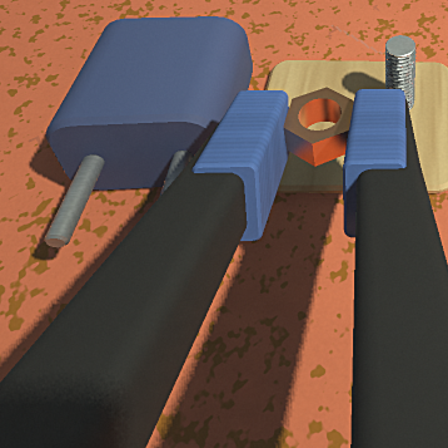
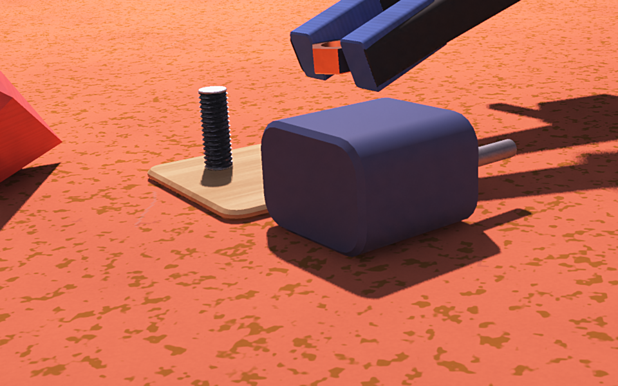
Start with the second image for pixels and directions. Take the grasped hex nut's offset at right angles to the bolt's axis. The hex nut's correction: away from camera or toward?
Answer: Toward the camera.

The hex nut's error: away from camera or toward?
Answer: Away from the camera.

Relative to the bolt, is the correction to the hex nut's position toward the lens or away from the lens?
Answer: Toward the lens

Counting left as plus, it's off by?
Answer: -33.9 mm

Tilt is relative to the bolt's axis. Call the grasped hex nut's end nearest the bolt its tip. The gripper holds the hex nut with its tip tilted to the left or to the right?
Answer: The tip is tilted to the right.

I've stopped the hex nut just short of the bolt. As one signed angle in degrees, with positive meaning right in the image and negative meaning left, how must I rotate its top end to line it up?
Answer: 2°
